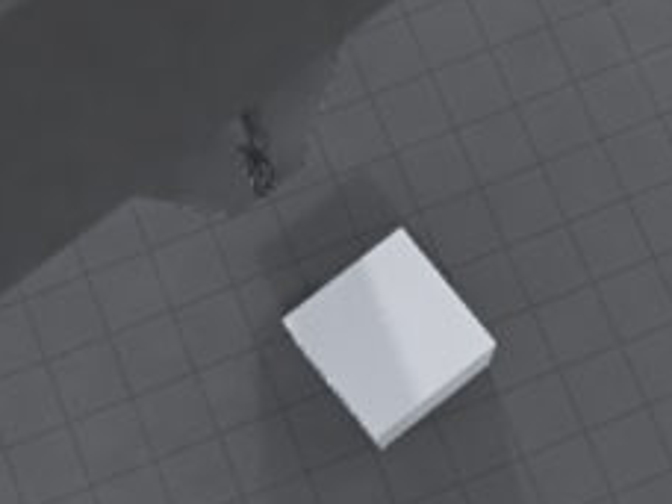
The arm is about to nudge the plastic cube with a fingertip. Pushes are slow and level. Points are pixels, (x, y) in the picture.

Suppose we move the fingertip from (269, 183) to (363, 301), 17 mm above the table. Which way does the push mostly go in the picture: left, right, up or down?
down

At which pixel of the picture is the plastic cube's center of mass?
(390, 343)

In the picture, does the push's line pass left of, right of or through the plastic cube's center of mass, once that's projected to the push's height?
Through it

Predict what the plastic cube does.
It slides along with almost no turn.
